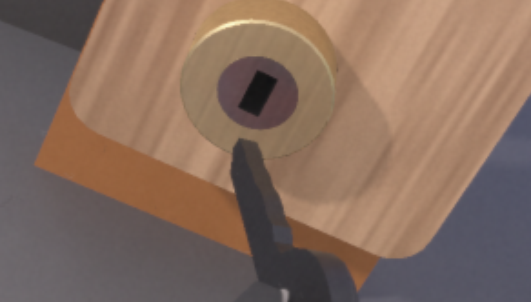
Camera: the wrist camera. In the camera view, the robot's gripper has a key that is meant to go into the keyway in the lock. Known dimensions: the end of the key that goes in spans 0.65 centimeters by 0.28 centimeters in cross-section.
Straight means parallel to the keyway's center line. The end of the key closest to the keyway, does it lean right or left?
It leans left.
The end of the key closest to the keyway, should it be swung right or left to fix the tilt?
It should be swung right.
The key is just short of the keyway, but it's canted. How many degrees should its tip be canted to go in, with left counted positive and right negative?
-20°
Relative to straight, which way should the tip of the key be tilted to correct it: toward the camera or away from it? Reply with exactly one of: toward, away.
away
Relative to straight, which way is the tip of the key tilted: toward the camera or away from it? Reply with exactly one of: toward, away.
toward
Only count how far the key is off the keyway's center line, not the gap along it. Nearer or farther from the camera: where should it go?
nearer
